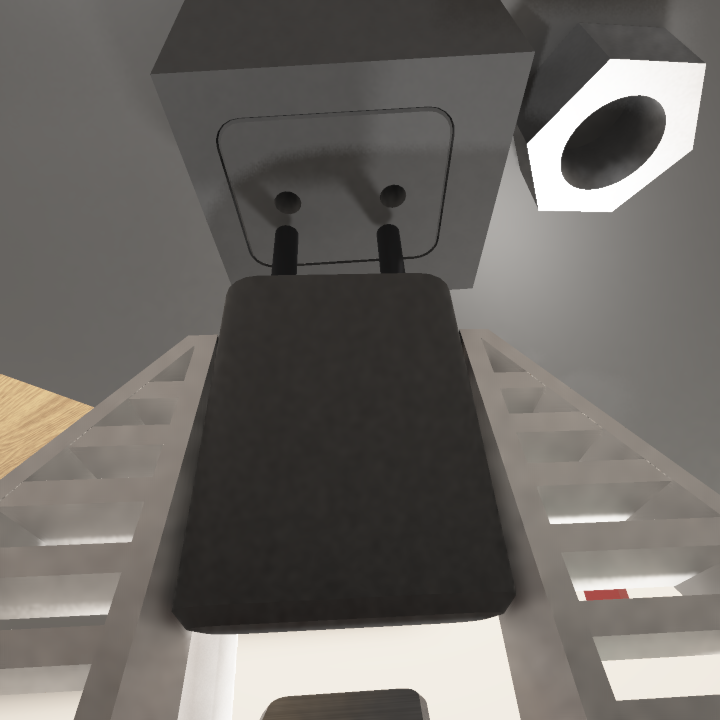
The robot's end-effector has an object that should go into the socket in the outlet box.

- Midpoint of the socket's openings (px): (340, 199)
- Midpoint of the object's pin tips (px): (337, 232)
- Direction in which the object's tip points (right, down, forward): [-0.05, -0.82, 0.56]
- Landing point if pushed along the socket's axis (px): (337, 225)

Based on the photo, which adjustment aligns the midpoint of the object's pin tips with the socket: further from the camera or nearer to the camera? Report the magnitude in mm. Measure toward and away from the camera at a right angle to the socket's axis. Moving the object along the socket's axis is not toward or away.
Nearer, 5.7 mm

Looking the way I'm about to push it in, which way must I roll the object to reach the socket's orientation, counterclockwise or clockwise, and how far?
Counterclockwise, 3°.

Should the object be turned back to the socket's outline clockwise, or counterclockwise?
counterclockwise

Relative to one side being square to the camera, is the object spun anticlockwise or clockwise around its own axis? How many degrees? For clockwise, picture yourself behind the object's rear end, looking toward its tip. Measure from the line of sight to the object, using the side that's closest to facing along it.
0°

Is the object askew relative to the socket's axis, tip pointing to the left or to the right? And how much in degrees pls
Right, 1°

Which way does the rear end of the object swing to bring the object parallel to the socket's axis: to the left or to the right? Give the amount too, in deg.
Right, 1°
